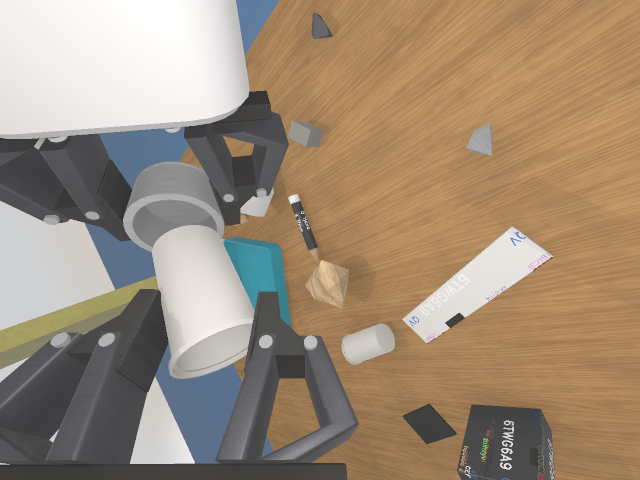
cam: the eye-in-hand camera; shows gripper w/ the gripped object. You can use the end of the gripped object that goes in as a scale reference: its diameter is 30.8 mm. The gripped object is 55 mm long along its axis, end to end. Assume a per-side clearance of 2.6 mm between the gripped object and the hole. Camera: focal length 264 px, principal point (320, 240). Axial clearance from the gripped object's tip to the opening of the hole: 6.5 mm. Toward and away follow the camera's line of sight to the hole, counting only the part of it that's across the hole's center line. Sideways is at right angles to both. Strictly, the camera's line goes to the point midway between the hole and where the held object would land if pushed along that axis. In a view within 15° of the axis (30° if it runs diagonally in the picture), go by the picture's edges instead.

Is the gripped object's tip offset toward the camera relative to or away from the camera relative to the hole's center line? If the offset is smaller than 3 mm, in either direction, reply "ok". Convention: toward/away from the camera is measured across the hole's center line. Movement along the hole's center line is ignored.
away

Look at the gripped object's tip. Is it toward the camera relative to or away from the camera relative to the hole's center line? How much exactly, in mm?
away, 5.9 mm

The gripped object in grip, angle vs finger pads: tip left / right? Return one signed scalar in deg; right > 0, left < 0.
-30

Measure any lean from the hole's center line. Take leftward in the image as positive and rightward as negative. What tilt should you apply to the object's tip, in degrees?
-16°

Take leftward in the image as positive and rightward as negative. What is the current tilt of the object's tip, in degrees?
16°

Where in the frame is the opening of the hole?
(177, 229)

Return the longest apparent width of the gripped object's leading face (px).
70 px

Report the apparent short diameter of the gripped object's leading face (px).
42 px

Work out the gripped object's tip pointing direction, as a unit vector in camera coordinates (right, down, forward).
[-0.50, -0.70, 0.51]

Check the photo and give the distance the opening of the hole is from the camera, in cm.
14.5 cm

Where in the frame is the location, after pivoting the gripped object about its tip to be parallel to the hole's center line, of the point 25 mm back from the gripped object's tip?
(184, 291)

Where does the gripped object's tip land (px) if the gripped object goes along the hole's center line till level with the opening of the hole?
(189, 238)

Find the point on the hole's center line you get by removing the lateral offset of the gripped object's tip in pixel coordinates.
(176, 238)
